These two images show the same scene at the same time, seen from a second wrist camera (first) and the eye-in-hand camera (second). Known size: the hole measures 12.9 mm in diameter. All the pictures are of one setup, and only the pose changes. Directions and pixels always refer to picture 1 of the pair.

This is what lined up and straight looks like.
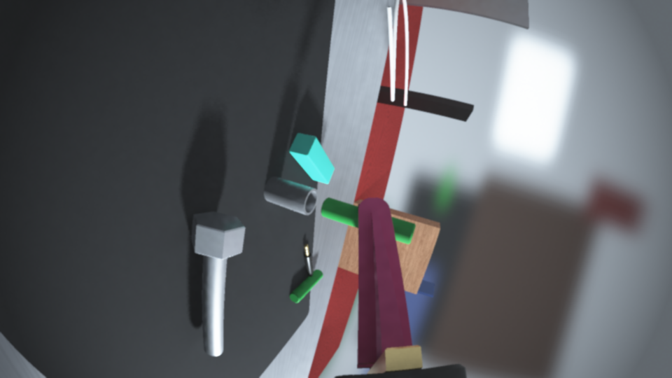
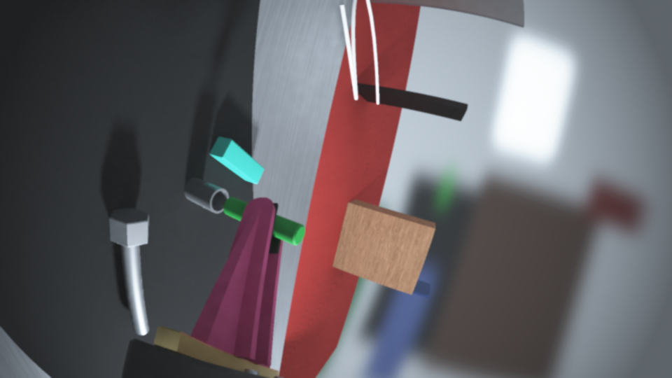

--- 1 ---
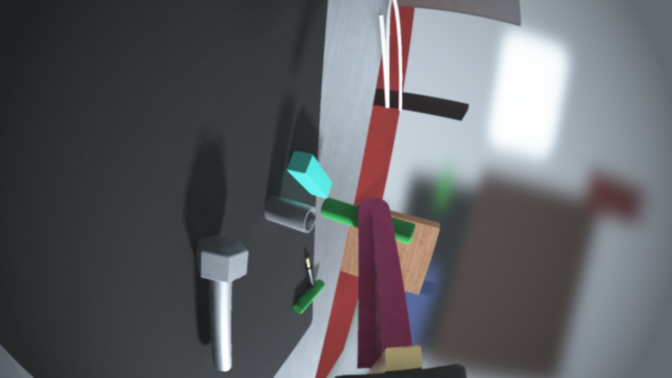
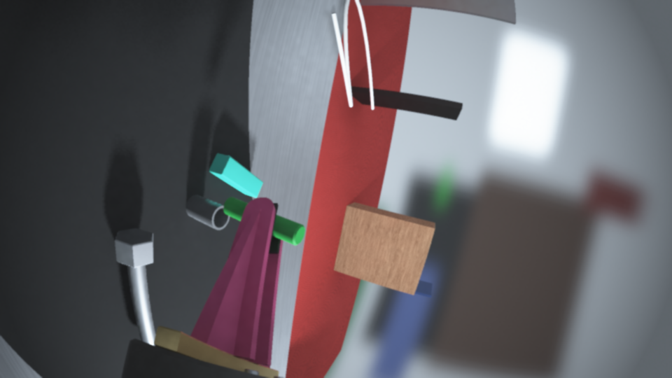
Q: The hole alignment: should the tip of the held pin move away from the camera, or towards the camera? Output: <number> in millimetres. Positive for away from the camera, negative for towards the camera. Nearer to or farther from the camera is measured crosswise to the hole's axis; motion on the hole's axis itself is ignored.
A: +4.7
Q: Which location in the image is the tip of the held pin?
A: (324, 206)

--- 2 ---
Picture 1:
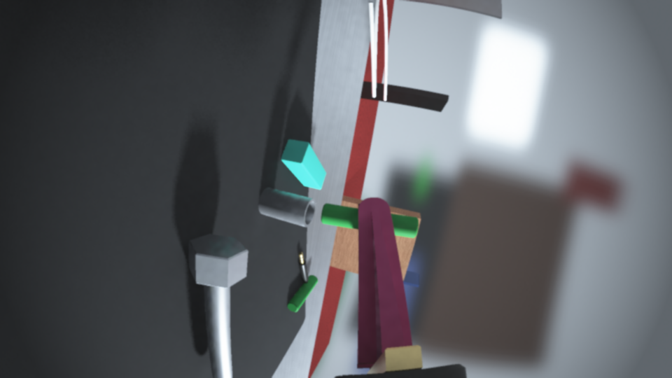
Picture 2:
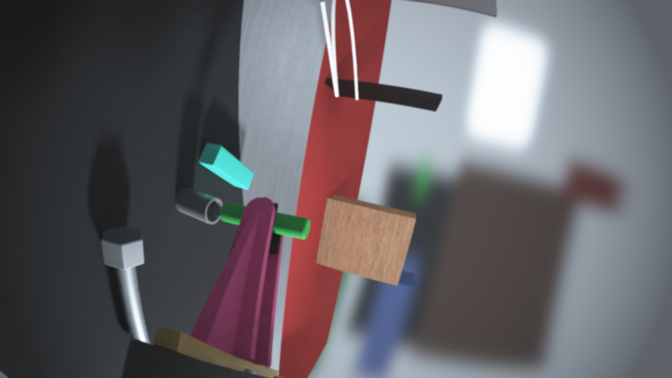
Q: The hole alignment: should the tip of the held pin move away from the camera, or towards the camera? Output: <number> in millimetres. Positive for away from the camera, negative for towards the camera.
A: -1.1
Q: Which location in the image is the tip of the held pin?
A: (323, 213)

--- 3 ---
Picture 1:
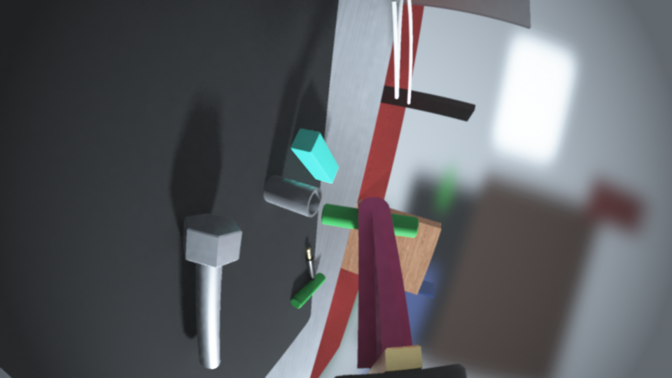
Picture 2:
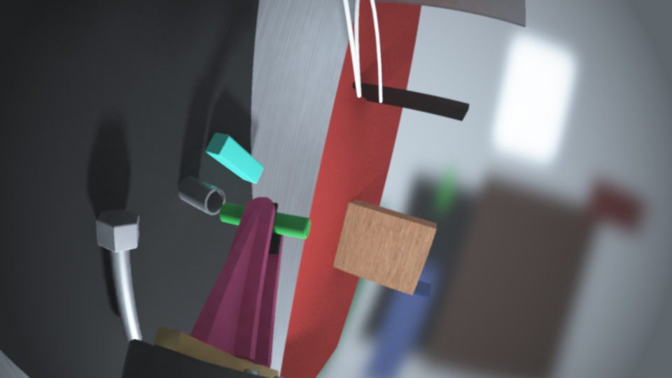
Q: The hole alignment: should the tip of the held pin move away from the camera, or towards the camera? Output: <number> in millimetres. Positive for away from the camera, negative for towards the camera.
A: -4.6
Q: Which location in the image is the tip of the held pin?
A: (323, 213)
